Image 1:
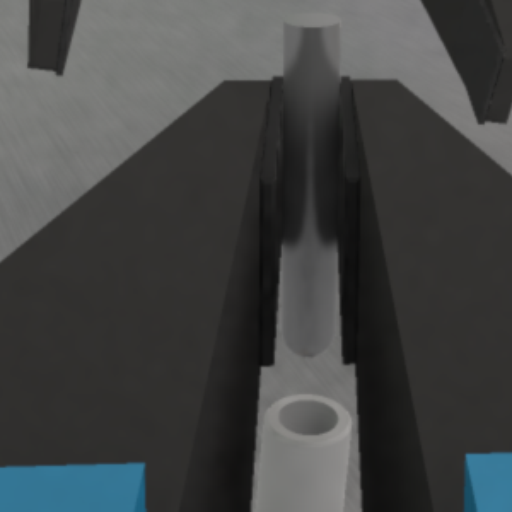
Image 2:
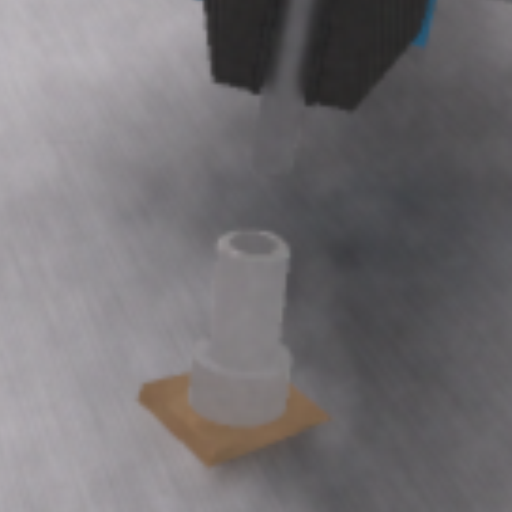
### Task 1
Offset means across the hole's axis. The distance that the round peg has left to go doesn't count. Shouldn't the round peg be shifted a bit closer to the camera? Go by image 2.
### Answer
Yes

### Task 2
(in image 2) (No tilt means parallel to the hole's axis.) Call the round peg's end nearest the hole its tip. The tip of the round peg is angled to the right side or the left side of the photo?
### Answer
It is angled to the left side.

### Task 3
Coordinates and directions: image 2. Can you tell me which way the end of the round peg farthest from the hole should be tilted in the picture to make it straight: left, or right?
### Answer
Left

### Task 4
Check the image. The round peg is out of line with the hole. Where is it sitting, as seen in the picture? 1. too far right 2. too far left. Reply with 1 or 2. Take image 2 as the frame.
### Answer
1

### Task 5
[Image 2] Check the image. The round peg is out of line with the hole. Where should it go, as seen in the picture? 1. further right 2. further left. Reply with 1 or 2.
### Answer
2

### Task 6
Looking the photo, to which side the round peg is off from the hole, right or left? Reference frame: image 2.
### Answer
Right
